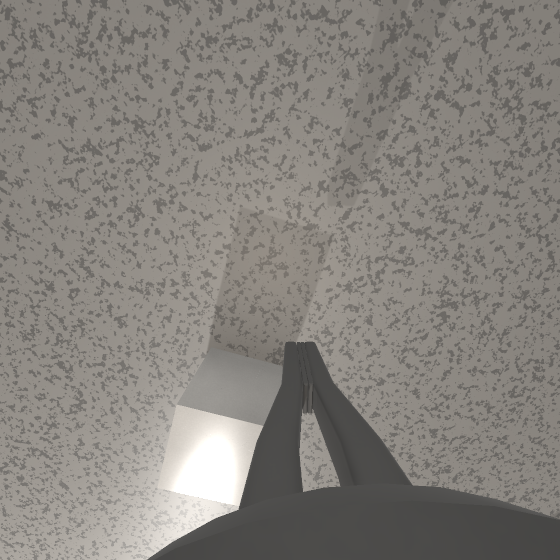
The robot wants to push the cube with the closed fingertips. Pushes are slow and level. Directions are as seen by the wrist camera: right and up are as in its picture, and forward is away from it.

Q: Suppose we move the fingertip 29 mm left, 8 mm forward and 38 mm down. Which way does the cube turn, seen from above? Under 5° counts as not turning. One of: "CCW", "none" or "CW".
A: none

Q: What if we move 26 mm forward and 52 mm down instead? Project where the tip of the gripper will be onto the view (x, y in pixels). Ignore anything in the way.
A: (296, 424)
